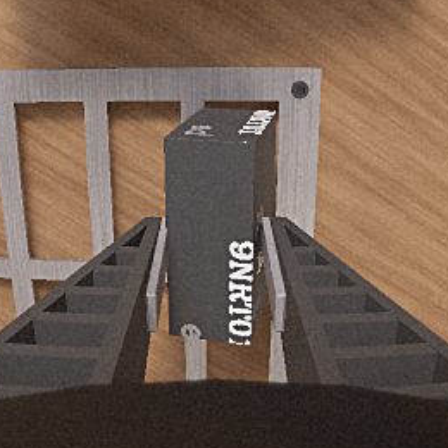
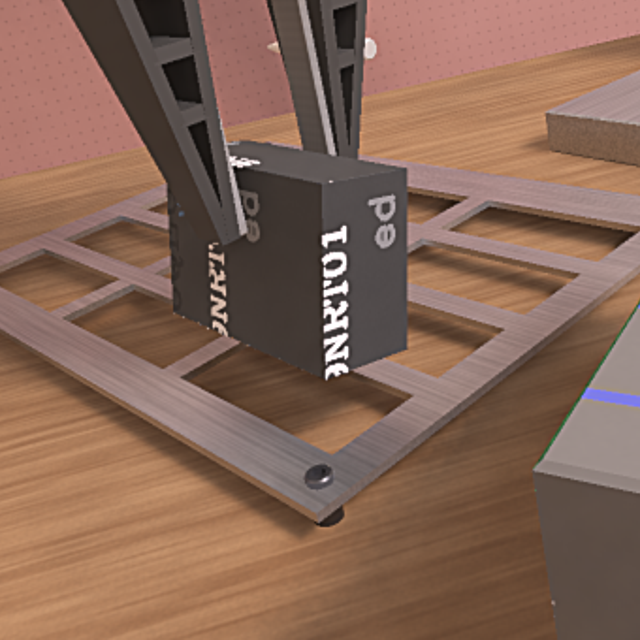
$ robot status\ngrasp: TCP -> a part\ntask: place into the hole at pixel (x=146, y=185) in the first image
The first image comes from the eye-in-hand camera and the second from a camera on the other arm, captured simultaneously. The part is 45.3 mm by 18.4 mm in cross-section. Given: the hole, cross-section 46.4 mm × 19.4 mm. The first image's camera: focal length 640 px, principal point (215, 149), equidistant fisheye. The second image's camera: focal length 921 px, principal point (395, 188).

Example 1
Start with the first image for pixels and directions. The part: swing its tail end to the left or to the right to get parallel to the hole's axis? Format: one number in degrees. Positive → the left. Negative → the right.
-12.8
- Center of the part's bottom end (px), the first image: (237, 197)
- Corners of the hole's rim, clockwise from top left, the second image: (279, 319), (345, 281), (505, 329), (437, 378)
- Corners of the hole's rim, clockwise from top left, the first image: (106, 101), (180, 100), (183, 263), (115, 262)
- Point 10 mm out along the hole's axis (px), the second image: (377, 280)
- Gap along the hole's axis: 11.4 mm
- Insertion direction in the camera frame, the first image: [0.00, -0.27, 0.96]
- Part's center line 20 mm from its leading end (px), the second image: (280, 223)
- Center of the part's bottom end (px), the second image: (283, 330)

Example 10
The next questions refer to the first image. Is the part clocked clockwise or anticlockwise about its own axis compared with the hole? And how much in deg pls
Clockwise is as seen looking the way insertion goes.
0.0°
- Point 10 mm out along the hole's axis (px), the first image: (142, 198)
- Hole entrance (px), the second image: (386, 324)
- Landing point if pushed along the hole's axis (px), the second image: (296, 383)
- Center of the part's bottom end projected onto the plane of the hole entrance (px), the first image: (236, 183)

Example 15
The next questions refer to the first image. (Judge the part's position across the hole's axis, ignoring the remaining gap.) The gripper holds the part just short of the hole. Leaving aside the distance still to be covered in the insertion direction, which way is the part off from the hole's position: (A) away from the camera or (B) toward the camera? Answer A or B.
B

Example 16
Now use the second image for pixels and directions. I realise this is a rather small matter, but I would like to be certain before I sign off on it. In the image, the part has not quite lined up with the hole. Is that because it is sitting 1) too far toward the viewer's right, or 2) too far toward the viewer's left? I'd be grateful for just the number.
2
